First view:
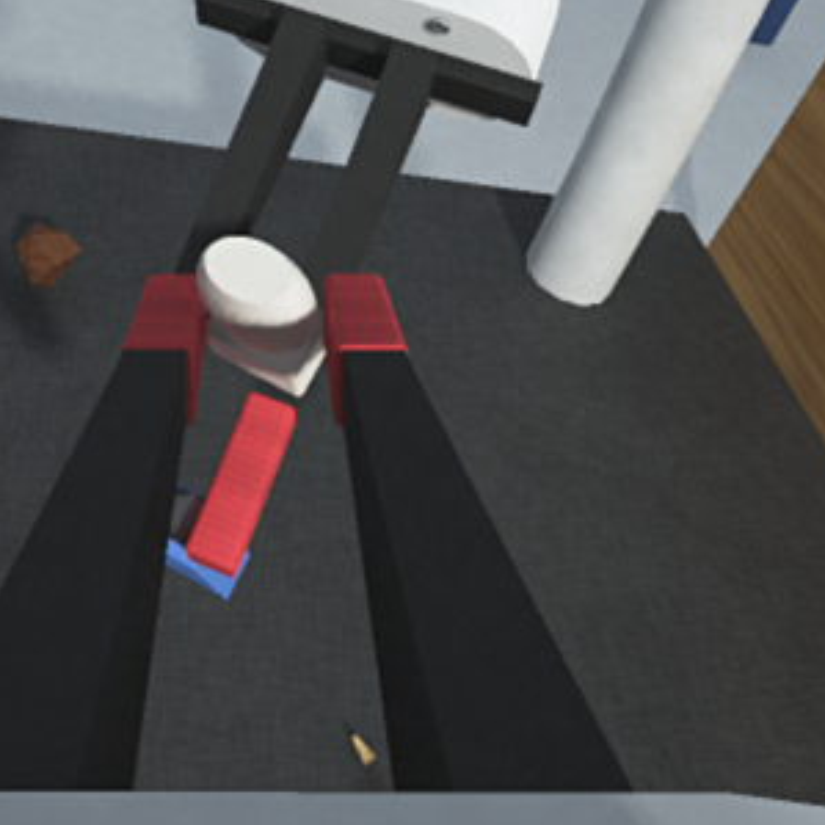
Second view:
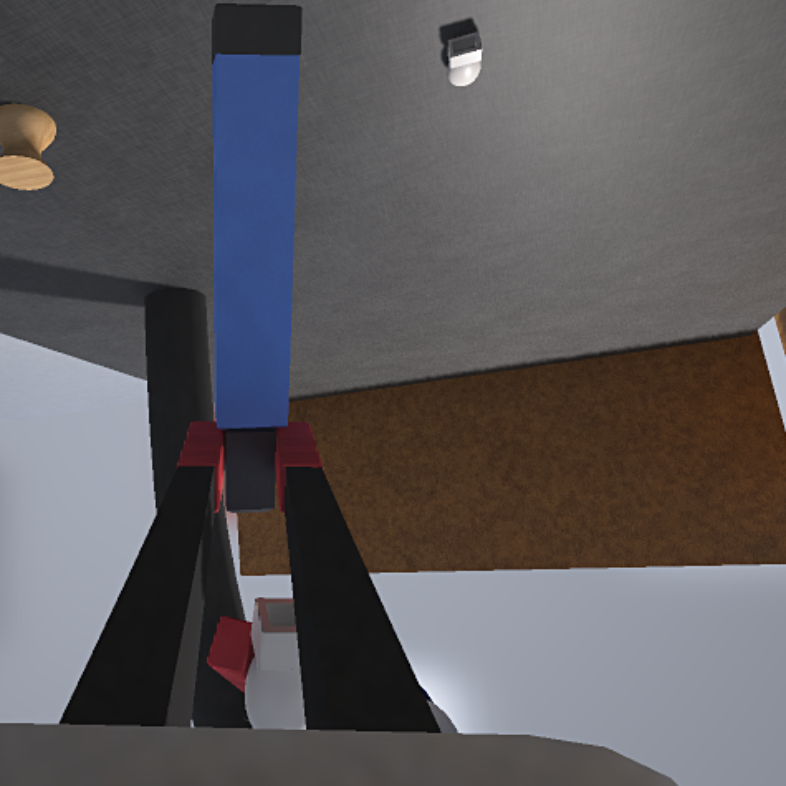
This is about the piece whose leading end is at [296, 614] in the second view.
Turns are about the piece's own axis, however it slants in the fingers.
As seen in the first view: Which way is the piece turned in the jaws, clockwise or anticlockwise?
Clockwise
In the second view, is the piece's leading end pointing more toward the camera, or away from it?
Toward
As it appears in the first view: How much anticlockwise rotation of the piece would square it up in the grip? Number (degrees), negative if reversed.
29.7
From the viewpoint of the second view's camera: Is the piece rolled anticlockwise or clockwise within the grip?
Anticlockwise
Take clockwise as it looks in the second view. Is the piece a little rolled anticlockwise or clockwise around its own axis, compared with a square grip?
Anticlockwise
